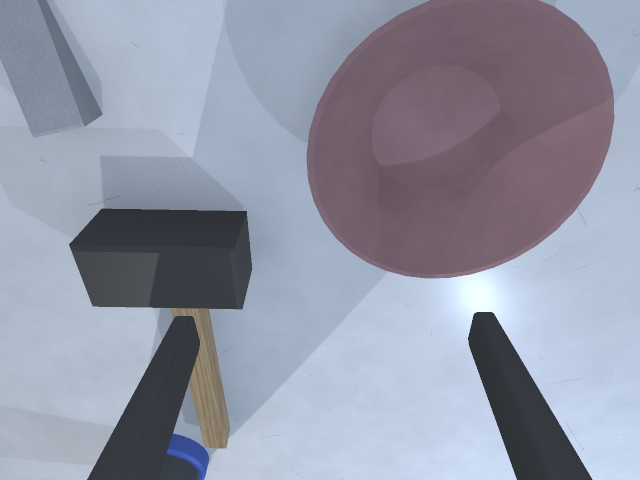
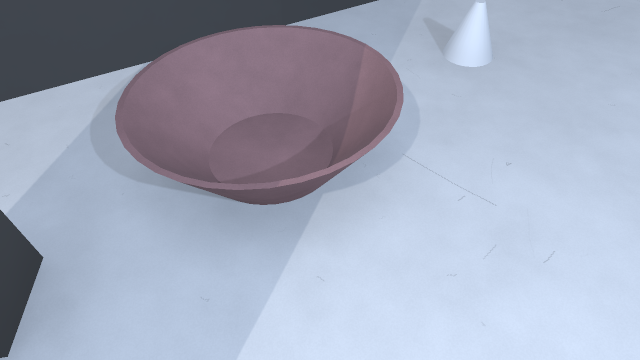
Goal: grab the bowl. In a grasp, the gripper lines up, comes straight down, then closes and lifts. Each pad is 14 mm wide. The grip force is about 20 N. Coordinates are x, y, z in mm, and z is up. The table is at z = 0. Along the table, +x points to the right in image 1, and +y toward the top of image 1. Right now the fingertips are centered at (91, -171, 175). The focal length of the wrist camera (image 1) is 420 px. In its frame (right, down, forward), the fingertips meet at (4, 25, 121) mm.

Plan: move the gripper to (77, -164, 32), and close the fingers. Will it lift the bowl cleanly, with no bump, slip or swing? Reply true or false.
false

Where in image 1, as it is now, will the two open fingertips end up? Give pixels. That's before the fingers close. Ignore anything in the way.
(235, 136) and (375, 133)

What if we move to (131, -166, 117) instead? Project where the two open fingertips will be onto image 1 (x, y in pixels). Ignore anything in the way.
(333, 216) and (534, 212)

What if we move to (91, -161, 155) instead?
(208, 261) and (458, 257)

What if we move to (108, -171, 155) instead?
(265, 286) and (506, 282)

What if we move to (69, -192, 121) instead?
(186, 272) and (371, 270)

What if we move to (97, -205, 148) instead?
(245, 342) and (450, 339)

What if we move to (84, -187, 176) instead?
(182, 371) and (439, 369)

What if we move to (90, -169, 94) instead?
(240, 196) and (416, 192)

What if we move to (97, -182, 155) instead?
(234, 313) and (465, 310)
